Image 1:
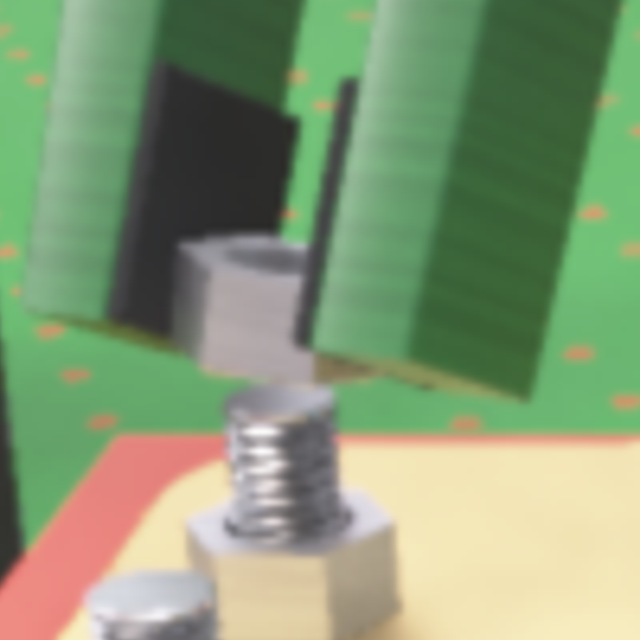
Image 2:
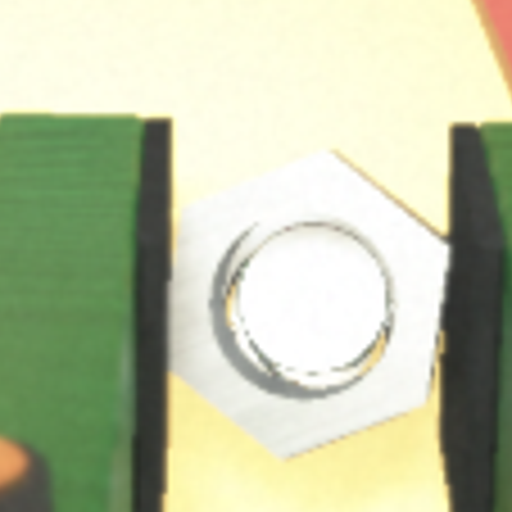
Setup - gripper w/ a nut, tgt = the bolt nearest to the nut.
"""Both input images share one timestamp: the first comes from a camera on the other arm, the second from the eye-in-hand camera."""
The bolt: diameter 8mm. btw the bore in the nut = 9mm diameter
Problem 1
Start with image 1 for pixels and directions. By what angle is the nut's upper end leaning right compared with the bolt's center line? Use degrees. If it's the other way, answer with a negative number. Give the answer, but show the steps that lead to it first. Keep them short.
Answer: Leading end at (276, 361)
10 mm back along its center line: (292, 213)
If it were straight, that would be at (263, 215)
The difference has a component of 28.9 px right
At about 15.25 px/mm, that's 28.9 / 15.25 = 1.9 mm
Its upper end leans asin(1.9 / 10) = 11° that way, so its leading end points left
So: 11
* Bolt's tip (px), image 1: (278, 398)
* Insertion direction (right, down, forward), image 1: [0.06, 0.91, 0.41]
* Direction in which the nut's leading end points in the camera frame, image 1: [-0.12, 0.94, 0.33]
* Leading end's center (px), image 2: (314, 295)
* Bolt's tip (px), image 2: (313, 297)
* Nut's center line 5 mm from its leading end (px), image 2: (306, 302)
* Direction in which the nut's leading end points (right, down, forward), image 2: [0.09, 0.06, 0.99]
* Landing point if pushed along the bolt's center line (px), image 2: (313, 301)
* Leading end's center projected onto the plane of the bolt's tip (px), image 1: (279, 397)
